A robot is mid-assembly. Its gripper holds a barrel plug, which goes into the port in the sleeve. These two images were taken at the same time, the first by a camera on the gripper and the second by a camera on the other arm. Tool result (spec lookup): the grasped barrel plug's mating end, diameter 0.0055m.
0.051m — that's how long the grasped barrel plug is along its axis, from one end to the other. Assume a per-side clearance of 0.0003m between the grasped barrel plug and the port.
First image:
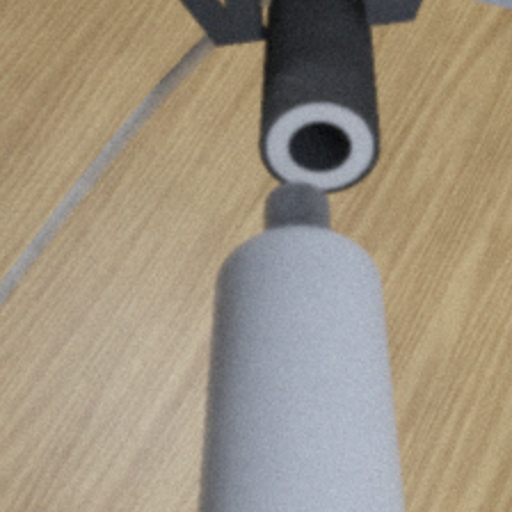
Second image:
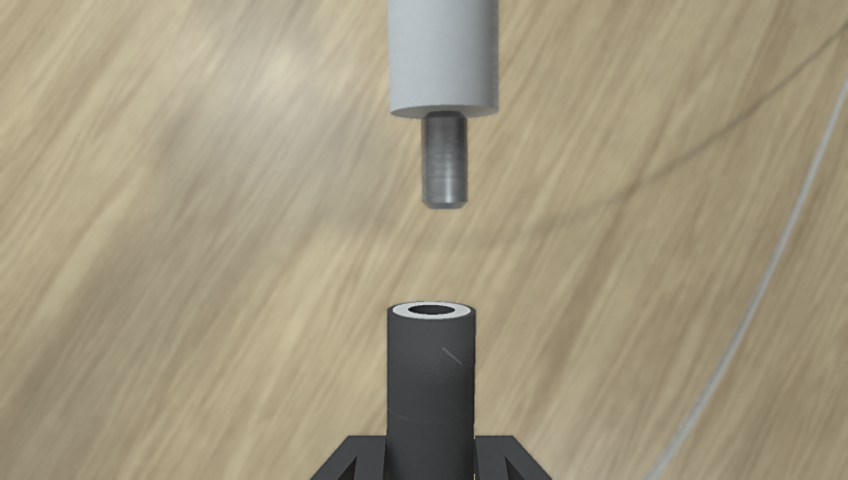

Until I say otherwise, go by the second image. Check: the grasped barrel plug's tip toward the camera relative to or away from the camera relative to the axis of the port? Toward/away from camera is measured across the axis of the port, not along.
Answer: Toward
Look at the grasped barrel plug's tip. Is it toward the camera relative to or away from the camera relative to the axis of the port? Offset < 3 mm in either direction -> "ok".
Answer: Toward
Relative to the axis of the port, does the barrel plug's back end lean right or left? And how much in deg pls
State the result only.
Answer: 1° left
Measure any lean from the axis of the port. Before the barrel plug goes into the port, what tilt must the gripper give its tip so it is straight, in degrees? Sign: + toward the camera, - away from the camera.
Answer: +2°
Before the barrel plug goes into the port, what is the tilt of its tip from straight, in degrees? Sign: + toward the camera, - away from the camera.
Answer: -2°
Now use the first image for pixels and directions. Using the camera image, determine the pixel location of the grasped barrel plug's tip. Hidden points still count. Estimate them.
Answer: (296, 202)
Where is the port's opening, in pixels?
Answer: (319, 147)
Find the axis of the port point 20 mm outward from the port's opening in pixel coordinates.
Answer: (321, 296)
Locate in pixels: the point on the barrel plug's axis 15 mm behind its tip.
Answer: (298, 328)
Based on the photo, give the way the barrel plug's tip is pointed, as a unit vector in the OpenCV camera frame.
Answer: [-0.01, -0.57, 0.82]
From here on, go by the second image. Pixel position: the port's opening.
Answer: (431, 309)
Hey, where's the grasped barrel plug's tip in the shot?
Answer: (445, 208)
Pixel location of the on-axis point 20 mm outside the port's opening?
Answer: (433, 151)
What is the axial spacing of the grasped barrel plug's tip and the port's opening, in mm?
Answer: 13.0
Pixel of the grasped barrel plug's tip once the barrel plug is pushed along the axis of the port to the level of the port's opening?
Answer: (443, 317)
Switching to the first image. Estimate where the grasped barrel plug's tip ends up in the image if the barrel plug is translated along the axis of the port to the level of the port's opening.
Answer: (298, 112)
